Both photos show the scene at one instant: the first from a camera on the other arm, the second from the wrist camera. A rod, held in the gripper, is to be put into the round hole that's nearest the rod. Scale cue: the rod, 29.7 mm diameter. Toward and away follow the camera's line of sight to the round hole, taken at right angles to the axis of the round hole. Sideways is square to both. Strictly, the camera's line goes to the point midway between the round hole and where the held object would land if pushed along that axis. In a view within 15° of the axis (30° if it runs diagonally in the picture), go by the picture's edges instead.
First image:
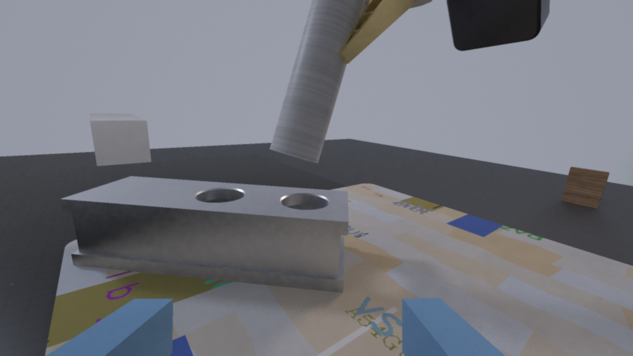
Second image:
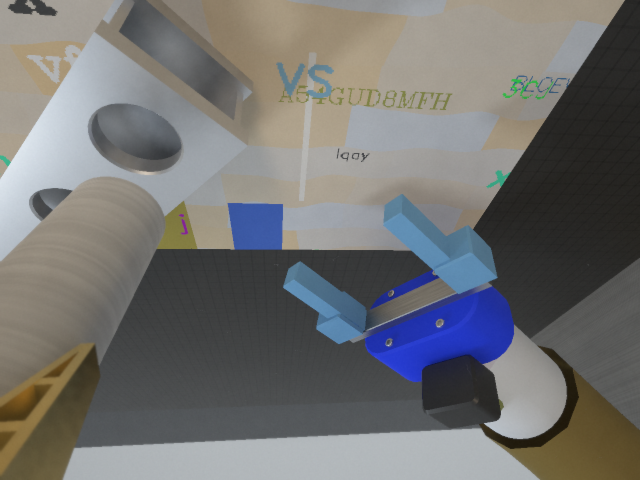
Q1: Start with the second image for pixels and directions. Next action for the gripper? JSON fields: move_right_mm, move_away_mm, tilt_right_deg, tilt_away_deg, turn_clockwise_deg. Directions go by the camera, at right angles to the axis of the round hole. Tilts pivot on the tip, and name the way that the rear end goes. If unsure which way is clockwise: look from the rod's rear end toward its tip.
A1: {"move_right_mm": -2.1, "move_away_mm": -7.8, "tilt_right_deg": 9, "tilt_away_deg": 16, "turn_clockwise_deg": 0}
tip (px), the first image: (294, 156)
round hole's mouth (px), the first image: (305, 200)
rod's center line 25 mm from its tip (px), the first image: (305, 115)
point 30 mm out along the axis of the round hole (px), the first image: (306, 153)
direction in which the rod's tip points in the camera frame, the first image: [-0.28, 0.96, 0.04]
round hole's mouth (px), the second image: (137, 142)
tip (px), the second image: (118, 217)
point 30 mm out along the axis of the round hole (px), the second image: (115, 204)
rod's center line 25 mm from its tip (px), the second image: (84, 264)
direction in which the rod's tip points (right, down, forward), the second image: [-0.07, -0.57, 0.82]
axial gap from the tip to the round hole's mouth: 29 mm
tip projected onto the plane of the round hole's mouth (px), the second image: (138, 159)
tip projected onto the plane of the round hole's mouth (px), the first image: (292, 202)
